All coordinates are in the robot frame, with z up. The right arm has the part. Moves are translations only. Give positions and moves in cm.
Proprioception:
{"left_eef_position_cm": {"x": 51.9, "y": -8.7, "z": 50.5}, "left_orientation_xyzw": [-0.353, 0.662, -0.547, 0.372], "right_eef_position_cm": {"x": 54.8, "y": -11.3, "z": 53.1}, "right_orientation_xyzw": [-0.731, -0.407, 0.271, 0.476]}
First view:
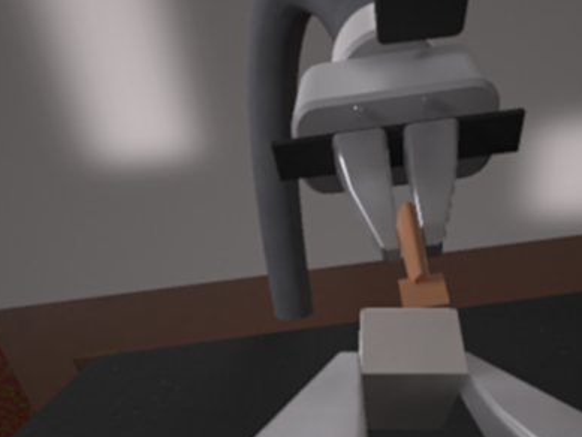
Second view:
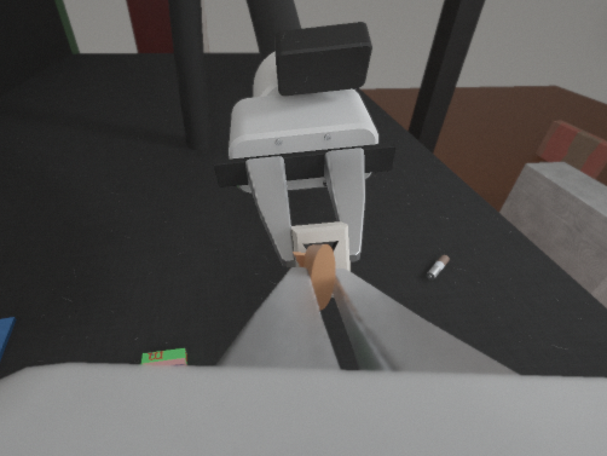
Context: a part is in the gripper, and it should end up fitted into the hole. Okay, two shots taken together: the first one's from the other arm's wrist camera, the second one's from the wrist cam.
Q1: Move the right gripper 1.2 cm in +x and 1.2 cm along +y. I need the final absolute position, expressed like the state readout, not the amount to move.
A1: {"x": 56.0, "y": -10.1, "z": 53.1}
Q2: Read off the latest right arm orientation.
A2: [-0.731, -0.407, 0.271, 0.476]
